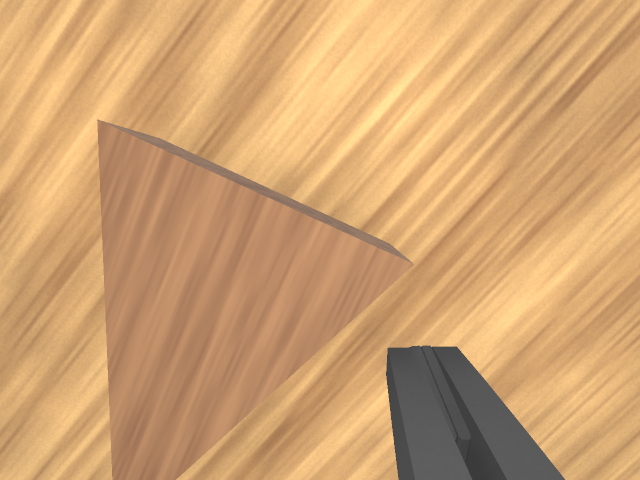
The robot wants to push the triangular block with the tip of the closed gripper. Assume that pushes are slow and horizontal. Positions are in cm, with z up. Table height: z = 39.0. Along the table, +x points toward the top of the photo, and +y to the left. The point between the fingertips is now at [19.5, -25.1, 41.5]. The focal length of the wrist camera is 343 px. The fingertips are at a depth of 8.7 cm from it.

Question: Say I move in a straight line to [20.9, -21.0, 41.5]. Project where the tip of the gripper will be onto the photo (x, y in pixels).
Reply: [254, 301]

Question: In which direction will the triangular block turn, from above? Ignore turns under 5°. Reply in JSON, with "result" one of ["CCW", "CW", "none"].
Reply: {"result": "CCW"}

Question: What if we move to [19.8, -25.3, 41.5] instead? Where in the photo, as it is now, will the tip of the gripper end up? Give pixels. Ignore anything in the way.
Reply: [426, 346]

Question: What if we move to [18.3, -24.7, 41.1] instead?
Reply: [395, 390]

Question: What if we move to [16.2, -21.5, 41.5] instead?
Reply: [279, 471]
